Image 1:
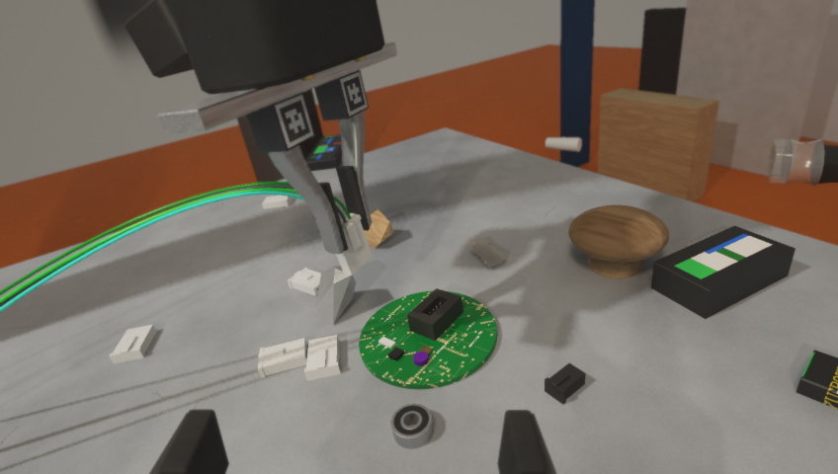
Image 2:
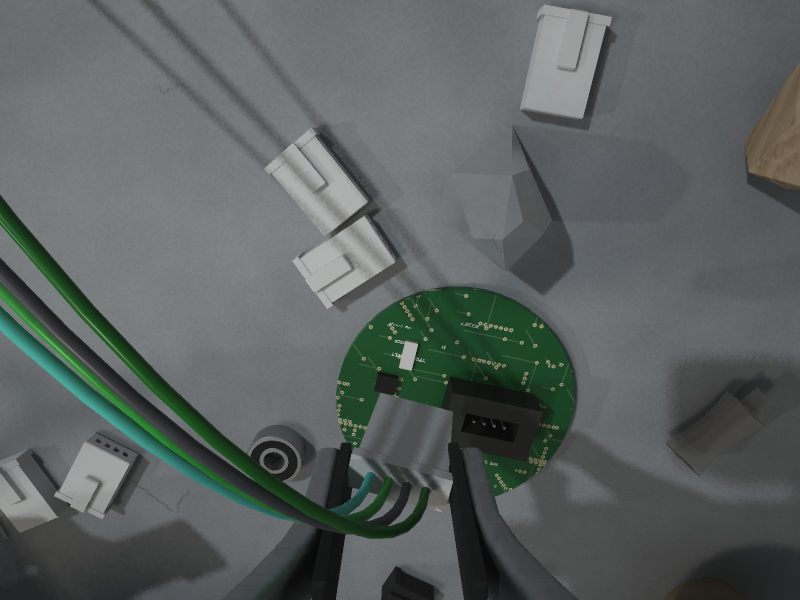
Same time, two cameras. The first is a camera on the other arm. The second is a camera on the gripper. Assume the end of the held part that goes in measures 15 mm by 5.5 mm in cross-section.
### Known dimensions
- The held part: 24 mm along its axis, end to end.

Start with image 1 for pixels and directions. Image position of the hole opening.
(434, 305)
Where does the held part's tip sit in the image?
(358, 264)
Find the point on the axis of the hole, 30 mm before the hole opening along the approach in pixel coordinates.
(427, 256)
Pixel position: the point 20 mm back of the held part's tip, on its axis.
(345, 230)
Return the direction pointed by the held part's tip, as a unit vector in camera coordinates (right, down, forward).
[0.22, 0.81, 0.54]
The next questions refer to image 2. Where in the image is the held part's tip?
(413, 413)
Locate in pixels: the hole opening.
(490, 428)
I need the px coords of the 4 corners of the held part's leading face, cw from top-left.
(380, 392), (453, 410), (446, 434), (375, 415)
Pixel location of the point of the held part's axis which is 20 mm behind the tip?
(400, 470)
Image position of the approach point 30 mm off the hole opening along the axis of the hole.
(510, 499)
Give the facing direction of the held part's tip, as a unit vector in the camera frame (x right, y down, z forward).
[0.13, -0.24, 0.96]
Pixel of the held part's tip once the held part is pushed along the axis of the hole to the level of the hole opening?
(411, 345)
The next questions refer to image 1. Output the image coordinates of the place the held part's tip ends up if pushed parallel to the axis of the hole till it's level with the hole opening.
(372, 324)
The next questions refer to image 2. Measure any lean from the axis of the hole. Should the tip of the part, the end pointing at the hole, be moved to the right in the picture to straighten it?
No
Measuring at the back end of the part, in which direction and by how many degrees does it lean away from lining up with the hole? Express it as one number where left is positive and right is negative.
+6.4°
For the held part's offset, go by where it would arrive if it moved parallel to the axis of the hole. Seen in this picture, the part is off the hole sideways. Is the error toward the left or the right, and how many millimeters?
Toward the left, 17.0 mm
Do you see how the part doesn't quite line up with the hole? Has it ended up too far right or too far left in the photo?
It's ended up too far left.
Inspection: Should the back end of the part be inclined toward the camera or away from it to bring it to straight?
The back end should be inclined 3.4° away from the camera.
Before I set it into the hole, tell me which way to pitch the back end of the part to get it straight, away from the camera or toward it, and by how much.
Away from the camera by 3.4°
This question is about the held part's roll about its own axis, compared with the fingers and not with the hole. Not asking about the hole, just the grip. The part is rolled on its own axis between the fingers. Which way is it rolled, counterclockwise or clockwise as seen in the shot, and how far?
Clockwise, 12.2°
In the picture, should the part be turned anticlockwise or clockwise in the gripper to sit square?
anticlockwise
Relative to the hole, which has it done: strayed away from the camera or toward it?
toward
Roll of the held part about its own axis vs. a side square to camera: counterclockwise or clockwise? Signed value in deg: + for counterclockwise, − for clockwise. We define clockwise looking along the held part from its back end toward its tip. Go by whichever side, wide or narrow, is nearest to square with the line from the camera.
-1.1
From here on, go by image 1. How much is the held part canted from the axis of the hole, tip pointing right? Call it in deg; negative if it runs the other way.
5.6
